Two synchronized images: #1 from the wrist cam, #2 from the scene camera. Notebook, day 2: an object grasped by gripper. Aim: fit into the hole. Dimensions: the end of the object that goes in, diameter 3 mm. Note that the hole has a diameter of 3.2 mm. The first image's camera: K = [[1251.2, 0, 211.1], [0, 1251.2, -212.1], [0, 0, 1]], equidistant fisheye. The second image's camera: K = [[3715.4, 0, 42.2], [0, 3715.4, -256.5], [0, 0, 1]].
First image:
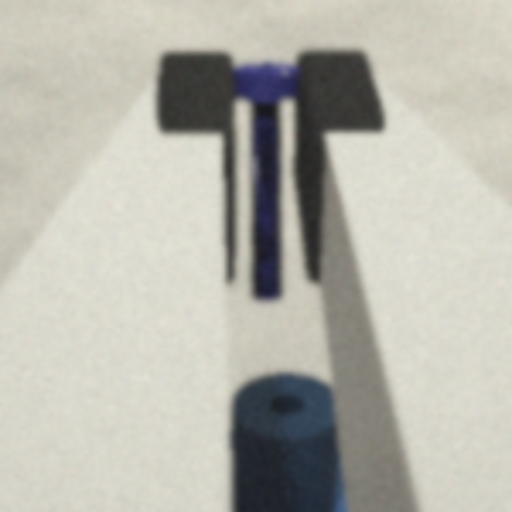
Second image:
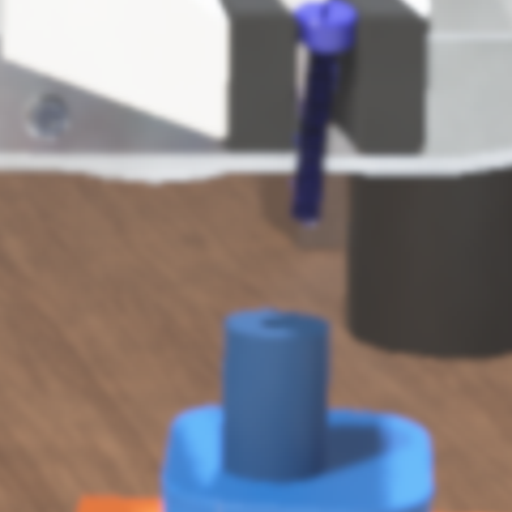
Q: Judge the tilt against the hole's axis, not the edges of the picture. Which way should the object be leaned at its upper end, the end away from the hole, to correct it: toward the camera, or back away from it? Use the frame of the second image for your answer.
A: Back away from it
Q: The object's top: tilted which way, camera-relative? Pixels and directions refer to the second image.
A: Toward the camera.
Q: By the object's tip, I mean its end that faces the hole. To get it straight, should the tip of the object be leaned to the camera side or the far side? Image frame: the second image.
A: Lean it 14° to the camera side.
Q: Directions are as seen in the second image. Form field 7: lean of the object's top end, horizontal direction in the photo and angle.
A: Right, 3°
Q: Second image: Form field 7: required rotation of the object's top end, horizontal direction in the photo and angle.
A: Left, 3°
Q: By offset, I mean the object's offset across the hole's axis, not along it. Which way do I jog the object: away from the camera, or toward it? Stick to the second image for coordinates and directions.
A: away
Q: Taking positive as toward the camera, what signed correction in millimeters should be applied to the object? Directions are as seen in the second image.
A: -1.7 mm
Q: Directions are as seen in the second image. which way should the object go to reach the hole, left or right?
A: left
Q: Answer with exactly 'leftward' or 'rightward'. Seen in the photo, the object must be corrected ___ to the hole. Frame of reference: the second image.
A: leftward
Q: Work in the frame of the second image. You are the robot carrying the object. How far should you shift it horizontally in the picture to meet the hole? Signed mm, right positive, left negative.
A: -2.2 mm
